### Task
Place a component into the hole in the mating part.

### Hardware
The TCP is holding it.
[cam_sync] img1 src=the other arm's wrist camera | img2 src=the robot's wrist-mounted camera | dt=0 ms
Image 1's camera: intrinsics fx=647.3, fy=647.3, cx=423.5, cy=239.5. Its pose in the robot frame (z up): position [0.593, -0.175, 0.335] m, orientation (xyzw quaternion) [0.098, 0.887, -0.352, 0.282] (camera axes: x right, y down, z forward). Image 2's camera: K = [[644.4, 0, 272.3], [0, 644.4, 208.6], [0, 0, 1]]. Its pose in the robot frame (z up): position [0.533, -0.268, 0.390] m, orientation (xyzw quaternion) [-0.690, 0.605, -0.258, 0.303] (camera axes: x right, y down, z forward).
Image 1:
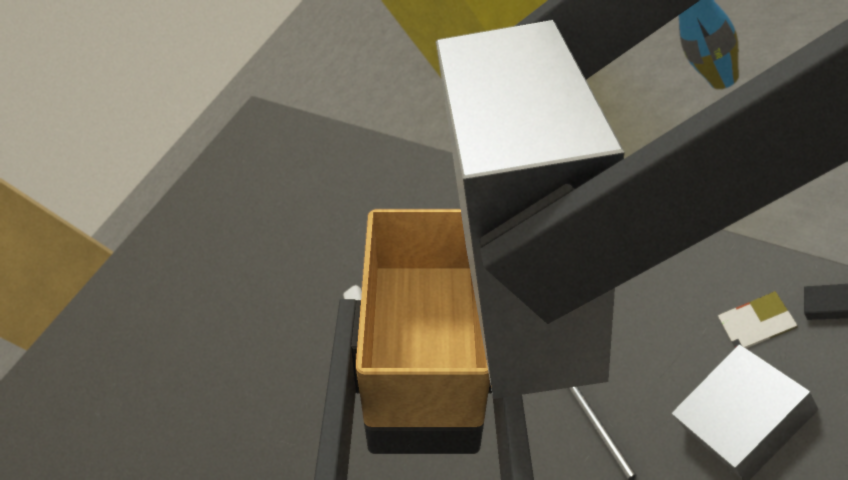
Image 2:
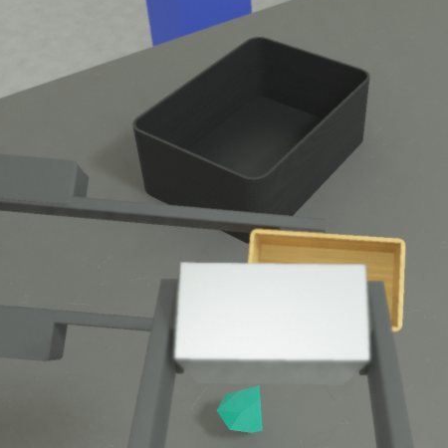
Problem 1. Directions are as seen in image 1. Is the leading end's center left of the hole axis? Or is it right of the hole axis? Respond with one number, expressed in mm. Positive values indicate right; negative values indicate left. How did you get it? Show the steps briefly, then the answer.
Leading end at x=528, y=308, hole at x=424, y=281
Gap along the axis ≈ 8.3 mm
Pushed straight in, it lands at x=524, y=332
Its miss has a component of 104.2 px right
Scale that way ≈ 4.7 px/mm
Offset = 104.2 / 4.7 = 22.2 mm
Answer: +22.2
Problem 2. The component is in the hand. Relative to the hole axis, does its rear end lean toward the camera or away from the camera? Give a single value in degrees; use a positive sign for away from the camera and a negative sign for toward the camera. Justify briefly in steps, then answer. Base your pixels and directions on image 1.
If it were straight, the component would be seen about 38° from end-on
It's seen about 41° from end-on
Its rear end leans 41 - 38 = 3° away from the camera, so its leading end points toward the camera
Answer: +3
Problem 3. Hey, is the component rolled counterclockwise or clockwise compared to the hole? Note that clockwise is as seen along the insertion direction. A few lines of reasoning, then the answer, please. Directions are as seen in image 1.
Across its leading end, its midline runs from x=478, y=315 to x=580, y=300
Matched to the hole, that would run from x=477, y=312 to x=580, y=303
So it's rolled about 4° counterclockwise
Answer: Counterclockwise
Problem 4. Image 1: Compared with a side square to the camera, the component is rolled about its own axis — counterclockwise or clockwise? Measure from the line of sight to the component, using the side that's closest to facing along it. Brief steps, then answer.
Across its leading end, its midline runs from x=478, y=315 to x=580, y=300
Square to the camera, that would run from x=477, y=310 to x=581, y=305
So it's rolled about 8° counterclockwise
Answer: Counterclockwise
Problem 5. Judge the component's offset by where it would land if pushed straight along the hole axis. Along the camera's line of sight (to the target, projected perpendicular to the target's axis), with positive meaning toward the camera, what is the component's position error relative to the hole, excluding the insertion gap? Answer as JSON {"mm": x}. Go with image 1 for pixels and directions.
{"mm": 10.8}
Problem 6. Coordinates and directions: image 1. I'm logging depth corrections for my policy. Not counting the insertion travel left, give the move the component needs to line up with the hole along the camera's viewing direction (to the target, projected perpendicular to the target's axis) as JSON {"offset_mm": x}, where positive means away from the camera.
{"offset_mm": 10.8}
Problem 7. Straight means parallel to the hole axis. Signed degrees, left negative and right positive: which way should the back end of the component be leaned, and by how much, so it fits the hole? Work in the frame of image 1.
+9°
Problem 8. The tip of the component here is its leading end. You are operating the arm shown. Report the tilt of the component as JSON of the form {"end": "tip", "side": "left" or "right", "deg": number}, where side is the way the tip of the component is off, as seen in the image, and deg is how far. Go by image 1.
{"end": "tip", "side": "right", "deg": 9}
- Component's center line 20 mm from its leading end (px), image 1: x=524, y=233
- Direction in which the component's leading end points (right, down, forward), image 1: [0.15, 0.73, 0.67]
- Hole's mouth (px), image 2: x=324, y=279
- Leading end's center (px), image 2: x=270, y=346
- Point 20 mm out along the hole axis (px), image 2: x=323, y=270
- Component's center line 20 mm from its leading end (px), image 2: x=271, y=334
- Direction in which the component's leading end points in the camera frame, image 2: [-0.01, 0.35, 0.94]
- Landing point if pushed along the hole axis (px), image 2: x=273, y=346
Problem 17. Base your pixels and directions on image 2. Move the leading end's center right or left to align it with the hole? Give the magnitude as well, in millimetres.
15.0 mm right
